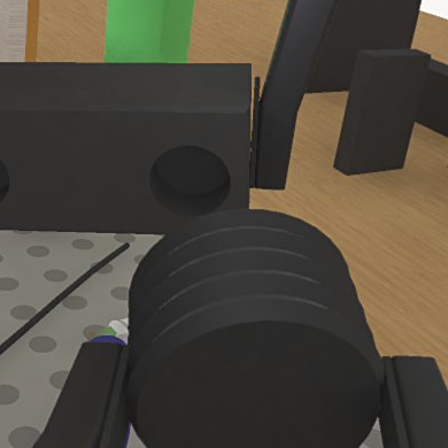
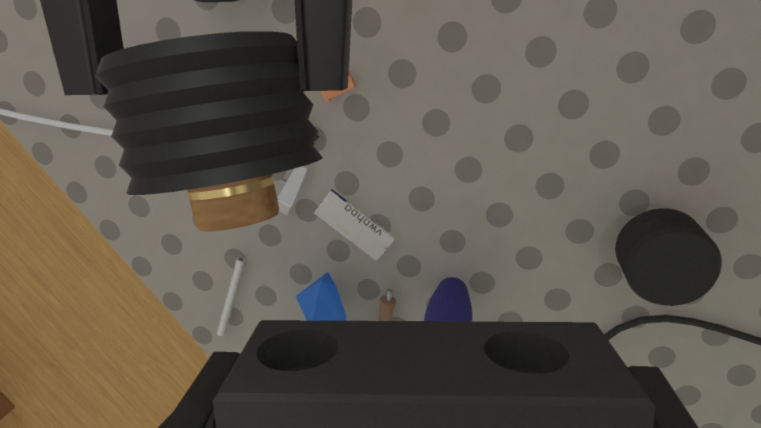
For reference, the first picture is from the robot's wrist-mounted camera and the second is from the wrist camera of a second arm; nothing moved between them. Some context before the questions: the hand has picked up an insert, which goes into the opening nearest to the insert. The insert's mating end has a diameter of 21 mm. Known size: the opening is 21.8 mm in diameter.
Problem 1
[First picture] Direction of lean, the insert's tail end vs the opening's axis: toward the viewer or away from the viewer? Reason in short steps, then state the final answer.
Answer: Tip at (234, 264)
30 mm back along its center line: (250, 363)
If it were straight, that would be at (228, 356)
The difference has a component of 5.2 px away from the viewer
At about 4.01 px/mm, that's 5.2 / 4.01 = 1.3 mm
Its tail end leans asin(1.3 / 30) = 2° that way, so its tip points toward the viewer
=> Away
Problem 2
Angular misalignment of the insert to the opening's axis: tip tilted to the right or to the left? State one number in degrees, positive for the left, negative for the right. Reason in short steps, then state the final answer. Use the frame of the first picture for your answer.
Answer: Tip at (234, 264)
30 mm back along its center line: (250, 363)
If it were straight, that would be at (228, 356)
The difference has a component of 22.8 px to the right
At about 5.24 px/mm, that's 22.8 / 5.24 = 4.4 mm
Its tail end leans asin(4.4 / 30) = 8° that way, so its tip points to the left
=> 8
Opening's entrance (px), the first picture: (189, 181)
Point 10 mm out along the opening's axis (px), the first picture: (186, 200)
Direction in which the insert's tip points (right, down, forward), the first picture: [-0.04, -0.50, 0.87]
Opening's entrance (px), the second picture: (298, 348)
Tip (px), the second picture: (239, 220)
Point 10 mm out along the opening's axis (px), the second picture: (295, 315)
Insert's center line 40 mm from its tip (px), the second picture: (203, 58)
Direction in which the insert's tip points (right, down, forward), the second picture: [0.15, 0.96, 0.21]
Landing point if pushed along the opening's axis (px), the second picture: (251, 346)
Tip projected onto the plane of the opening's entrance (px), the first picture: (238, 186)
